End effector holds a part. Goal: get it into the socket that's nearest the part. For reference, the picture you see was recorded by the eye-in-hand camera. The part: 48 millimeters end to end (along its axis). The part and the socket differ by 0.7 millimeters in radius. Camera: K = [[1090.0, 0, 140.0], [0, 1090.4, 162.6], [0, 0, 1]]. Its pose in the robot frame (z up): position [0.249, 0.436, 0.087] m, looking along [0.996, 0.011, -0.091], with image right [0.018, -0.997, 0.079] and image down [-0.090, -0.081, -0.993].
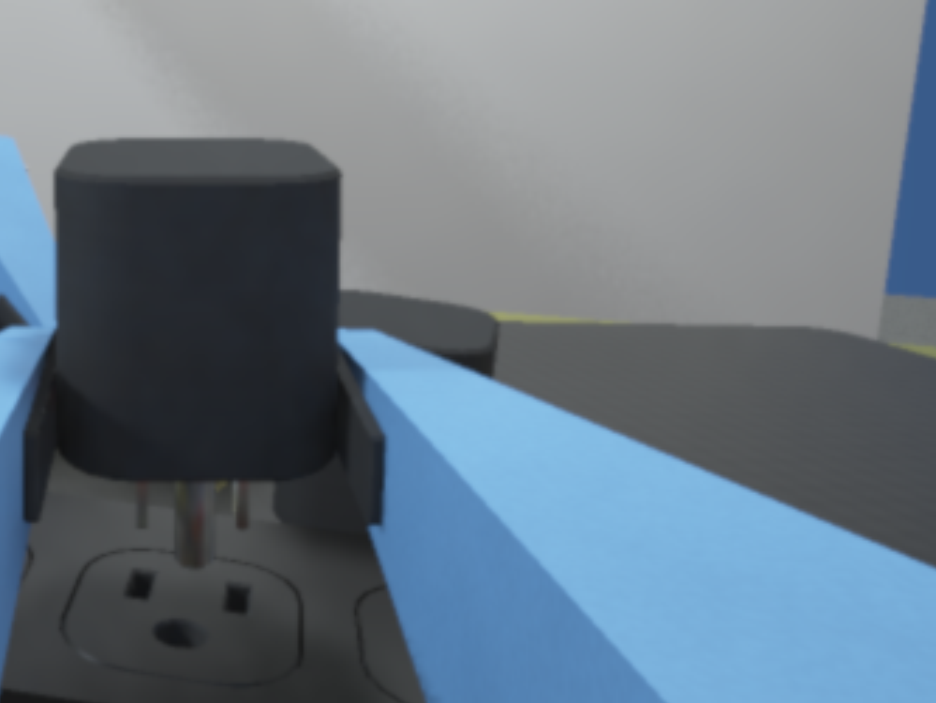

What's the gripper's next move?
Tilt the part's back end 4° right and 3° to the far side, pivoting on its leading end. Roll it 7° clockwise, as seen from its back end. Then guide it straight in.

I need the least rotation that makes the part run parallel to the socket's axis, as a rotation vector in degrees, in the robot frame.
[5, 2, 0]

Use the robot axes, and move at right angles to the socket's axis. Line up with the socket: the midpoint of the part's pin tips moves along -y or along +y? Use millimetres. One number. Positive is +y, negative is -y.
0

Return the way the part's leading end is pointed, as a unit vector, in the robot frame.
[0.04, -0.08, -1.00]

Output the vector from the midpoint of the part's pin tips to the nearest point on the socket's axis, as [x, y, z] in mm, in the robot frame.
[0.1, 0.1, 0.0]
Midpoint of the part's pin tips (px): (192, 538)
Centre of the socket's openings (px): (185, 609)
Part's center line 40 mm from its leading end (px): (194, 222)
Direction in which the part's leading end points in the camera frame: [0.00, 0.99, 0.13]

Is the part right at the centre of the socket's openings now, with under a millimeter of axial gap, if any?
No
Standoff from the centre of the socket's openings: 9 mm
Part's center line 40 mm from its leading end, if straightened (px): (220, 221)
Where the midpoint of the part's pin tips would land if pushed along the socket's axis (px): (186, 610)
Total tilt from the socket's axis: 5°
